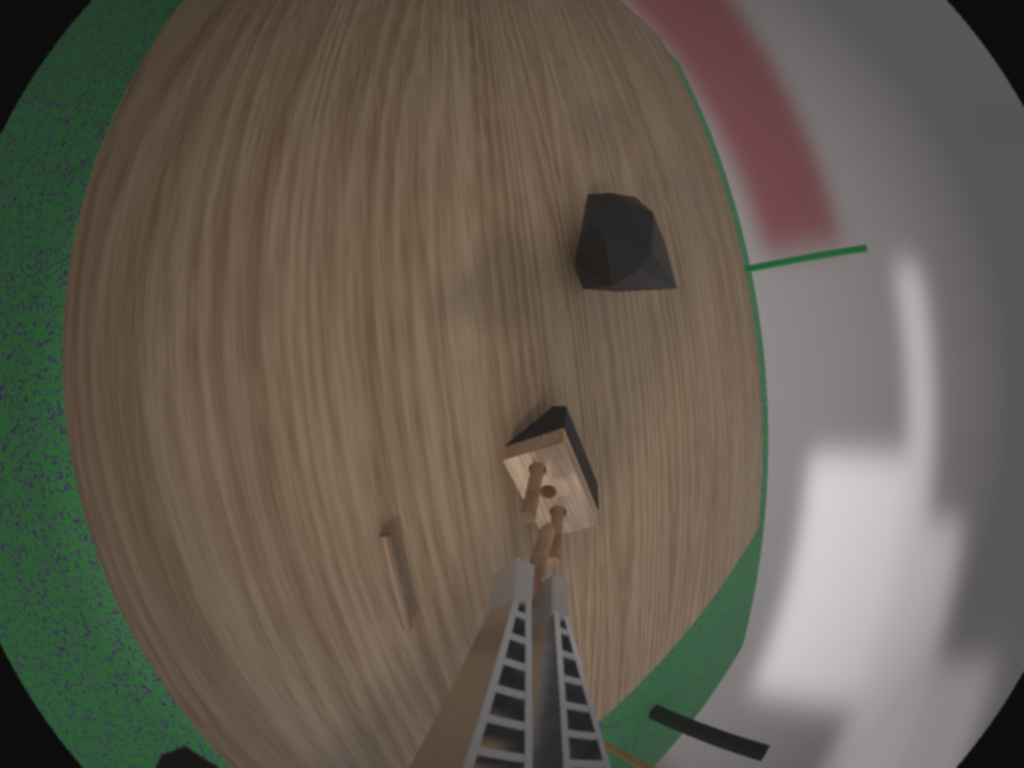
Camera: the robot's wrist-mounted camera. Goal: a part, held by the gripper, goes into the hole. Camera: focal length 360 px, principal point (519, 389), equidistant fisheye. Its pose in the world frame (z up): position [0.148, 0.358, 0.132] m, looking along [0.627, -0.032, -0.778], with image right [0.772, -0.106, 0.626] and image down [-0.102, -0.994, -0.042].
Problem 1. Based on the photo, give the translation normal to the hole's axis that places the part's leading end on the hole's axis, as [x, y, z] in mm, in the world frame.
[-1.2, -2.0, -2.5]

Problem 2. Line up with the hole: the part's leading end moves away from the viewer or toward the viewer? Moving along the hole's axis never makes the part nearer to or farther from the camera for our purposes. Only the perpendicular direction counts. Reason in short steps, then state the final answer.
Tip at (549, 525), hole at (547, 492)
Gap along the axis ≈ 24.3 mm
Pushed straight in, it lands at (553, 488)
Its miss has a component of 4.7 px toward the viewer
Scale that way ≈ 1.79 px/mm
Offset = 4.7 / 1.79 = 2.6 mm
=> Away

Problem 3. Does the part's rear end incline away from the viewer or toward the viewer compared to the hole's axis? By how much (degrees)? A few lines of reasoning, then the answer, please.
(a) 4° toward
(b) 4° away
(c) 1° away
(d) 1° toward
Tip at (549, 525)
20 mm back along its center line: (538, 560)
If it were straight, that would be at (544, 563)
The difference has a component of 2.6 px toward the viewer
At about 1.88 px/mm, that's 2.6 / 1.88 = 1.4 mm
Its rear end leans asin(1.4 / 20) = 4° that way, so its tip points away from the viewer
=> a

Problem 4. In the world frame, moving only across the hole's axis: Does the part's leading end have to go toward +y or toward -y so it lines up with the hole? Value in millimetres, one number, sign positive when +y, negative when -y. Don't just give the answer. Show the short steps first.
Move to the right ≈ -2.2 mm, along [0.68, -0.20, 0.71]
Move away from the viewer ≈ 2.6 mm, along [0.10, -0.93, -0.36]
y: -2.2 × -0.2 + 2.6 × -0.93 = -2.0 mm
=> -2.0

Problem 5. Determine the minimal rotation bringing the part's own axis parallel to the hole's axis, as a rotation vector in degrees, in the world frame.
[2, 4, 5]

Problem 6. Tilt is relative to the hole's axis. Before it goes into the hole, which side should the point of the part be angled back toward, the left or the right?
It should be angled back toward the left.

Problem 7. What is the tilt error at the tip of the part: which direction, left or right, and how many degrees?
Right, 6°
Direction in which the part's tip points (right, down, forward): [0.24, -0.28, 0.93]
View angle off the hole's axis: 38°
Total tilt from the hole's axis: 7°
